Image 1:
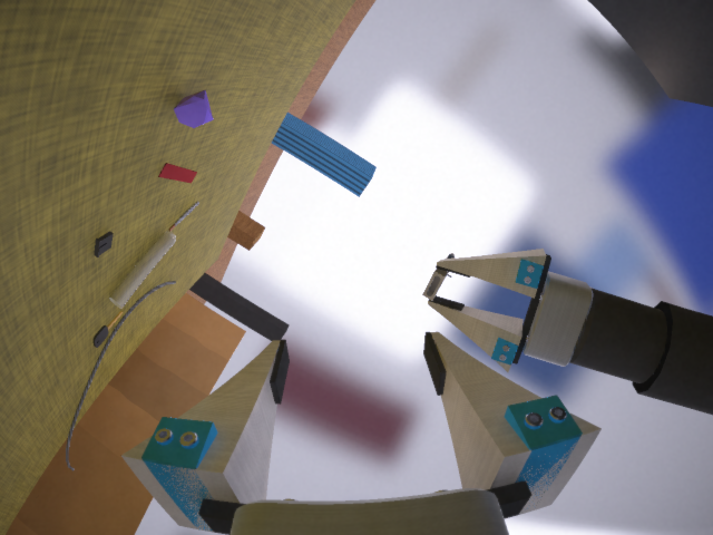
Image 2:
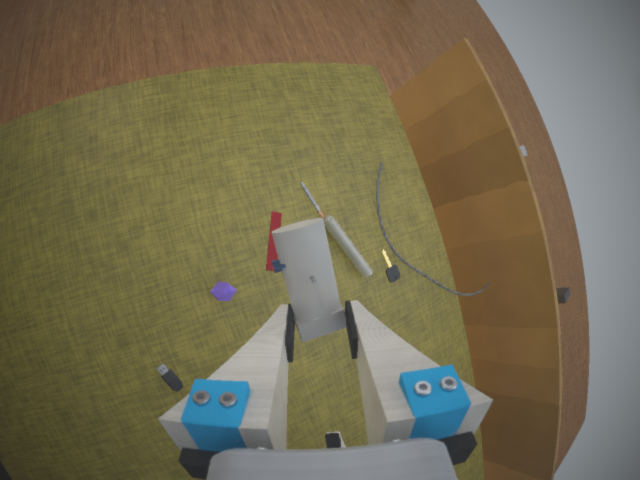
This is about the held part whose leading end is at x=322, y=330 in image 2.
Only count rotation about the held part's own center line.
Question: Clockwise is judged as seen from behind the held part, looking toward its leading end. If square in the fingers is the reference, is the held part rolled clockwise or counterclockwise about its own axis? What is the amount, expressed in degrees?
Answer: 15° counterclockwise
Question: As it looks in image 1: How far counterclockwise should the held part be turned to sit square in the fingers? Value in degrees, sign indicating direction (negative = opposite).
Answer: 15
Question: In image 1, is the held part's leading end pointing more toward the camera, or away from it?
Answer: toward
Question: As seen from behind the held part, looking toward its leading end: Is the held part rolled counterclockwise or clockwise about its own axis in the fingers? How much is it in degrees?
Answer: 15° counterclockwise
